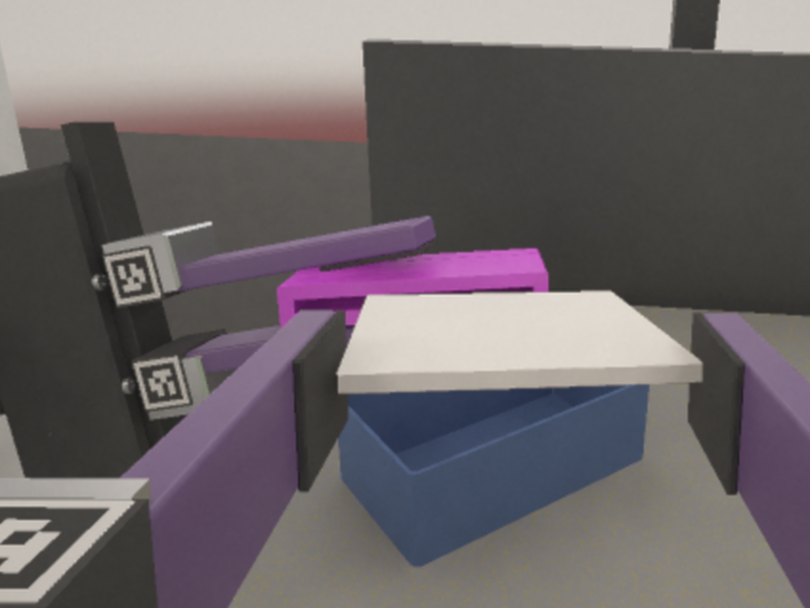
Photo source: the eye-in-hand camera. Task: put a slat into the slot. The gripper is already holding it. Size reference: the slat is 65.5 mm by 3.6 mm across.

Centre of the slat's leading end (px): [491, 300]
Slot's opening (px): [414, 300]
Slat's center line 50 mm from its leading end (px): [511, 345]
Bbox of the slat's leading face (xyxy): [367, 291, 610, 309]
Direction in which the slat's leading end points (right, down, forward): [-0.12, -0.13, 0.98]
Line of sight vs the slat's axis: 12°

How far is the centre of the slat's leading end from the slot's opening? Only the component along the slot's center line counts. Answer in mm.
Unclear from nearly end-on: roughly 0 to 8 mm. A side view would settle it.
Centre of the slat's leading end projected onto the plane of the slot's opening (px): [491, 296]

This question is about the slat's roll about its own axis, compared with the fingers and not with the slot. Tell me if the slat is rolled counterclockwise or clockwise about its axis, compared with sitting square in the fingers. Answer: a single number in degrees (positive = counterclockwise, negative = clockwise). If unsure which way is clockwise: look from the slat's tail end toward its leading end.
0

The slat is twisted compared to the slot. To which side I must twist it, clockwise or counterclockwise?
Counterclockwise

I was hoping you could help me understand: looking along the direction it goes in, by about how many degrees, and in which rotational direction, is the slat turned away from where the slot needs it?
3° clockwise

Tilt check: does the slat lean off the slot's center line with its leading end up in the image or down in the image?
Down

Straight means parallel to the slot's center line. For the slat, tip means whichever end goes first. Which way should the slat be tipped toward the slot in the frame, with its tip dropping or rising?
rising

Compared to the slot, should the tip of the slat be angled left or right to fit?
Right.

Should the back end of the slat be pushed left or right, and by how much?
Left, 4°
